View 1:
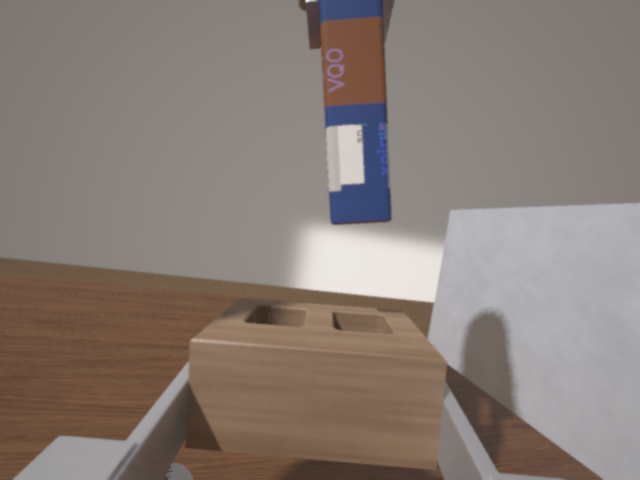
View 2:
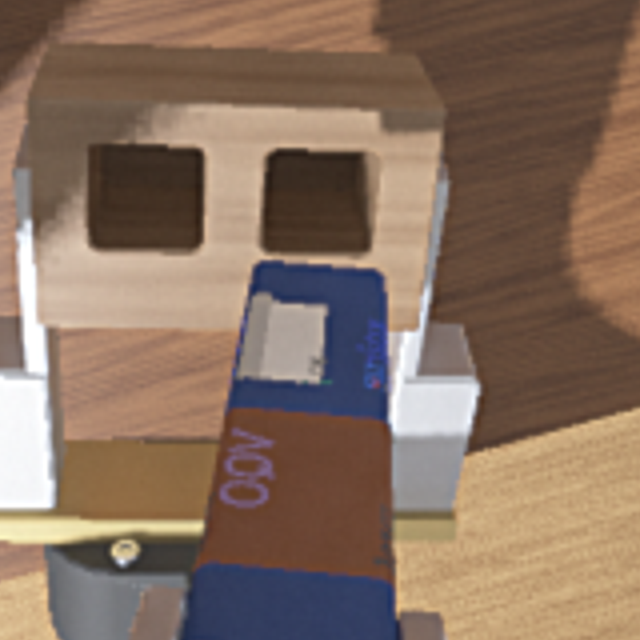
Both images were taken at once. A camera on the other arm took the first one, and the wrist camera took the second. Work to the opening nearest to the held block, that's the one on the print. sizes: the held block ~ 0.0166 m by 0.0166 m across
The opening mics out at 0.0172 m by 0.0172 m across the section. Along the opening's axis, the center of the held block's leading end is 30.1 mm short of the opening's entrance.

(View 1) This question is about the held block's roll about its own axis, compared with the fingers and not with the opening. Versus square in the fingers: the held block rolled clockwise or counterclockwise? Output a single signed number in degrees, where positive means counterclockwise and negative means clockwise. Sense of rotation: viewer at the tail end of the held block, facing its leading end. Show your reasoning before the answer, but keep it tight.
Across its leading end, its midline runs from (333, 224) to (384, 221)
Square in the fingers, that would run from (333, 224) to (384, 221)
So it's rolled about 0°
So: 0
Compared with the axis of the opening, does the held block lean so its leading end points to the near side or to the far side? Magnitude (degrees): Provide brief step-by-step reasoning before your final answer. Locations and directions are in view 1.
Leading end at (358, 223)
50 mm back along its center line: (350, 48)
If it were straight, that would be at (372, 49)
The difference has a component of 2.8 px to the near side
At about 2.15 px/mm, that's 2.8 / 2.15 = 1.3 mm
Its tail end leans asin(1.3 / 50) = 1° that way, so its leading end points to the far side
So: far side, 1 degree
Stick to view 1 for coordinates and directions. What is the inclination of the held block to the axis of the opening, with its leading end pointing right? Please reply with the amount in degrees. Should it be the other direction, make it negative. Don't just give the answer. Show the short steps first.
Leading end at (358, 223)
50 mm back along its center line: (350, 48)
If it were straight, that would be at (372, 49)
The difference has a component of 22.0 px left
At about 3.51 px/mm, that's 22.0 / 3.51 = 6.3 mm
Its tail end leans asin(6.3 / 50) = 7° that way, so its leading end points right
So: 7
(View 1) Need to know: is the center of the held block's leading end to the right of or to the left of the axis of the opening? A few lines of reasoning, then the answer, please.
Leading end at (358, 223), opening at (361, 321)
Gap along the axis ≈ 30.1 mm
Pushed straight in, it lands at (350, 322)
Its miss has a component of 10.1 px left
Scale that way ≈ 3.3 px/mm
Offset = 10.1 / 3.3 = 3.1 mm
So: left
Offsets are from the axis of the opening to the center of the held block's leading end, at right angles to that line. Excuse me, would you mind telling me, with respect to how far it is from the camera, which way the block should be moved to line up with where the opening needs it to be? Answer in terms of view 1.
Farther from the camera
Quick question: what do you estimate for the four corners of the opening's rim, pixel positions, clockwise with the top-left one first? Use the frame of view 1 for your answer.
(332, 310), (383, 314), (395, 334), (334, 329)
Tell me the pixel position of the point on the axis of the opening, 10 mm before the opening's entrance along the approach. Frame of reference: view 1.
(363, 289)
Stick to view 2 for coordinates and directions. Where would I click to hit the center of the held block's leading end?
(315, 319)
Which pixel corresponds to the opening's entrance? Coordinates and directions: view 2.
(321, 204)
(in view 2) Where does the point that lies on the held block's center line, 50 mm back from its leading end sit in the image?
(291, 622)
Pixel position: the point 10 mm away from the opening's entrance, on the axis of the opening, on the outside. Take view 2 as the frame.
(327, 234)
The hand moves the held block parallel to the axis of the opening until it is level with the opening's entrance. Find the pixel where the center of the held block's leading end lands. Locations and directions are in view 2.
(298, 215)
